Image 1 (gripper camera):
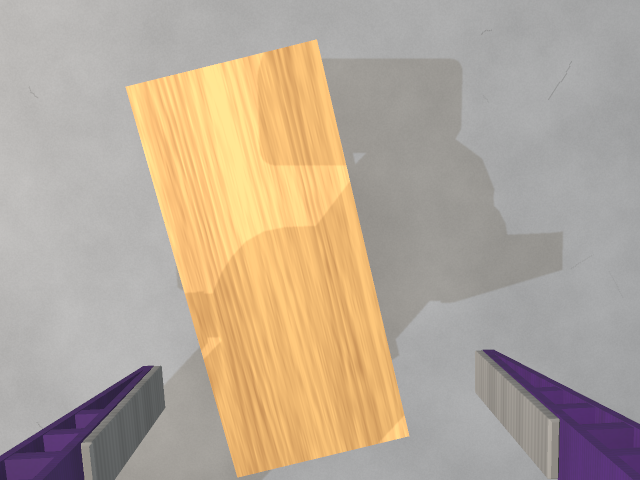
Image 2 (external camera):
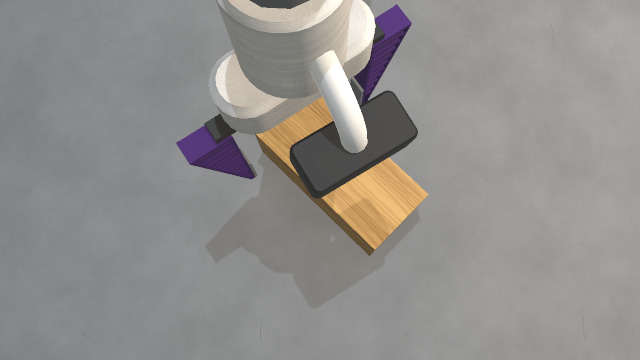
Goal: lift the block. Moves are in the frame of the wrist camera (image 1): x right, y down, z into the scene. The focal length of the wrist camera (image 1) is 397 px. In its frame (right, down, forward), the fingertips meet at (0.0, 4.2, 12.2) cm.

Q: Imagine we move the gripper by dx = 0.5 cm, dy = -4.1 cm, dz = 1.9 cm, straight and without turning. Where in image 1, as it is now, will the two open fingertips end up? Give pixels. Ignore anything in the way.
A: (199, 251) and (468, 239)

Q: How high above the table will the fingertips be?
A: 4.9 cm

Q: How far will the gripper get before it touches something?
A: About 2.8 cm
